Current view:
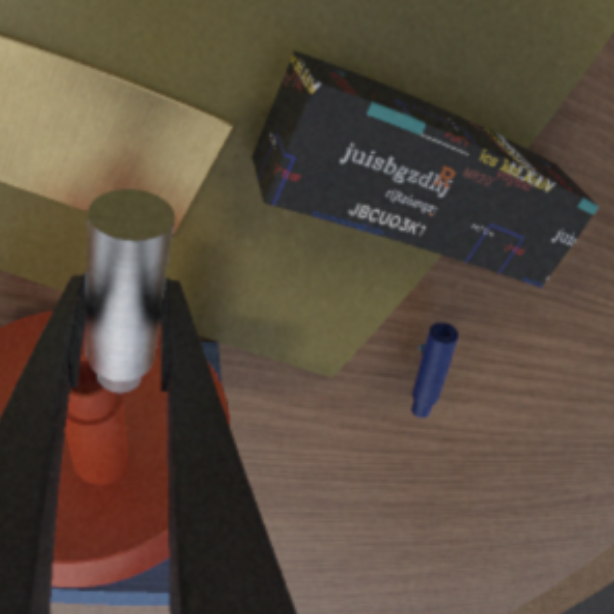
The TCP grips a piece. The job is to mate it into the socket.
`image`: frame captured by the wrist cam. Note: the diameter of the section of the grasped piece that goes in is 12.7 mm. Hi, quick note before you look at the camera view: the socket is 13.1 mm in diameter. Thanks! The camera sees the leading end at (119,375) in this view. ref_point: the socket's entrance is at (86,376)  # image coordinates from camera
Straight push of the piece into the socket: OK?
Not yet. Tilt the piece's tail end 5 degrees to the left and 5 degrees further from the camera, pivoting on its leading end. Shift the piece 9.4 mm to the left and 4.2 mm further from the camera. Then slide it straight in.
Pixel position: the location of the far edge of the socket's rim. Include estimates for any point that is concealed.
(85,360)
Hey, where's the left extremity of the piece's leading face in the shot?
(98,376)
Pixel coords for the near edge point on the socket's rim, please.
(88,393)
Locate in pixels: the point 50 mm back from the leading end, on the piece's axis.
(129,236)
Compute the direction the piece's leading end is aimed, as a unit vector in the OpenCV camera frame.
[-0.16, 0.69, 0.70]
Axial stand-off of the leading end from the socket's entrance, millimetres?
3.6 mm
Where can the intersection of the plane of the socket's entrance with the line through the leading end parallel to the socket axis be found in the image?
(120,383)
